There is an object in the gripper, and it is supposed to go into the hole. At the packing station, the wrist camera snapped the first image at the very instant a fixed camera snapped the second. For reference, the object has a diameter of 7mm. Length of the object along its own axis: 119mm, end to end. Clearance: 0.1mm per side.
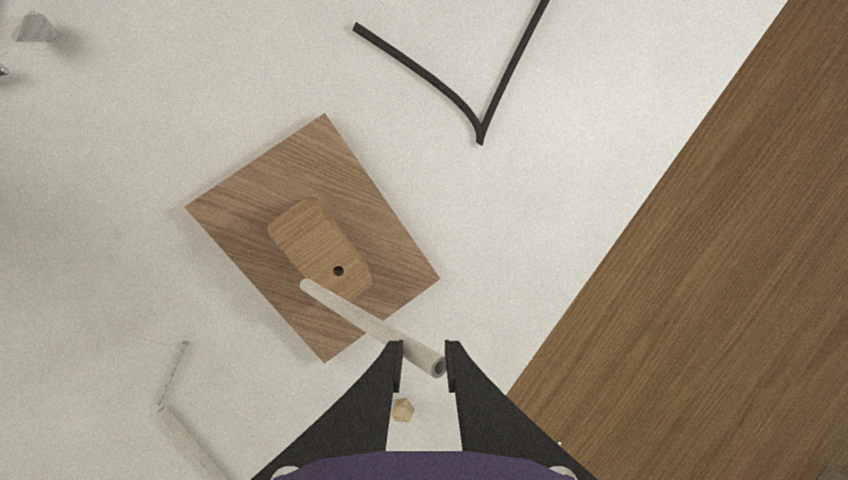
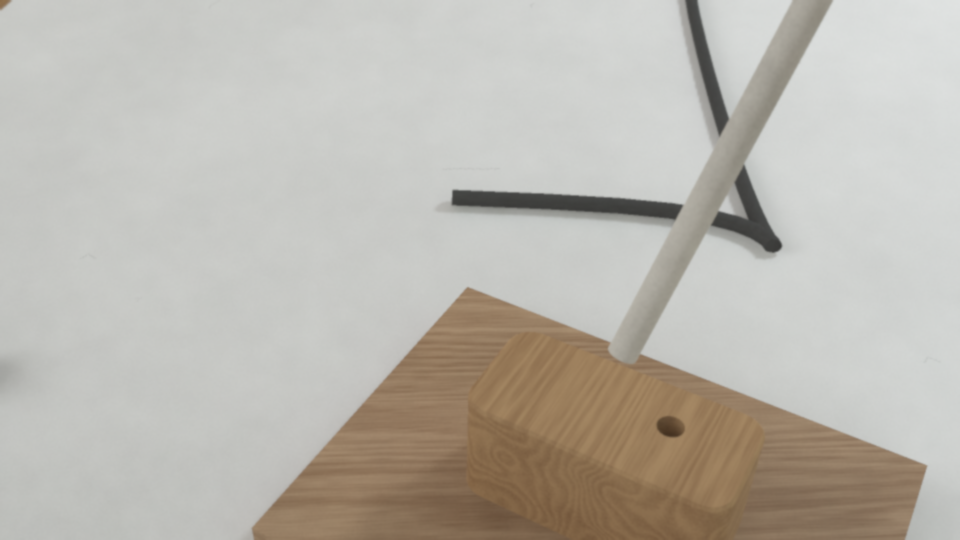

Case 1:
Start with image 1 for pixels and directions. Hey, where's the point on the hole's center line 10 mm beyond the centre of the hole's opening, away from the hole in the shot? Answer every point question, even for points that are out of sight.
(338, 275)

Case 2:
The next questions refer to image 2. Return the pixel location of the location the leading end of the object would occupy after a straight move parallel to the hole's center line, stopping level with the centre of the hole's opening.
(608, 444)

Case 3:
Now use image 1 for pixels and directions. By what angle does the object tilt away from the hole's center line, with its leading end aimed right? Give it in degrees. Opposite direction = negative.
-23

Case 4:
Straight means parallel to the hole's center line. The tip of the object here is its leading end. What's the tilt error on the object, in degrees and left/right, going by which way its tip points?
23° left

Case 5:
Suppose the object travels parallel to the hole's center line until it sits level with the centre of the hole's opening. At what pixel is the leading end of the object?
(311, 270)

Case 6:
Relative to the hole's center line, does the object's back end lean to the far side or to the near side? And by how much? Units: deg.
near side, 9°

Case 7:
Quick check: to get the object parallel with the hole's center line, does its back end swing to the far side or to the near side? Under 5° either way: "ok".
far side

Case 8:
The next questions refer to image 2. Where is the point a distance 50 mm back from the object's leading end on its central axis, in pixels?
(725, 162)

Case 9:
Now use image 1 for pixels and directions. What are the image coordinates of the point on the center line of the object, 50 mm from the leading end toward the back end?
(343, 307)

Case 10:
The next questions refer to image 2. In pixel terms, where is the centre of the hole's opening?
(670, 426)

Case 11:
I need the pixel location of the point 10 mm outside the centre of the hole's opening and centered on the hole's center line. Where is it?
(676, 399)

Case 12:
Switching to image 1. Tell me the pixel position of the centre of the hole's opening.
(338, 271)

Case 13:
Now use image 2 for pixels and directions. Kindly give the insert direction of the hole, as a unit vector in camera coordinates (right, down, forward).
[-0.02, 0.77, 0.64]

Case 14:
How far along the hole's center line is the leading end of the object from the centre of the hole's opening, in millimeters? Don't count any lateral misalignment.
31.0 mm

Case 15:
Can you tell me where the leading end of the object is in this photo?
(622, 354)

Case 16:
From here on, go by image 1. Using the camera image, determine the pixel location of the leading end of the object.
(306, 284)
